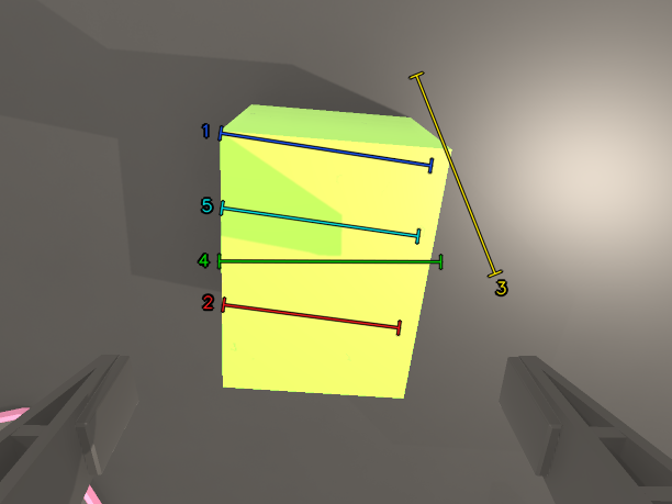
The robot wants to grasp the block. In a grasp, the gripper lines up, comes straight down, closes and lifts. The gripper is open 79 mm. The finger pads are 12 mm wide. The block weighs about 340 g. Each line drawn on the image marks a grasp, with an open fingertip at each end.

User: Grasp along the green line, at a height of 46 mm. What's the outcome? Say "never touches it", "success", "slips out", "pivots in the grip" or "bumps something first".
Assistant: success
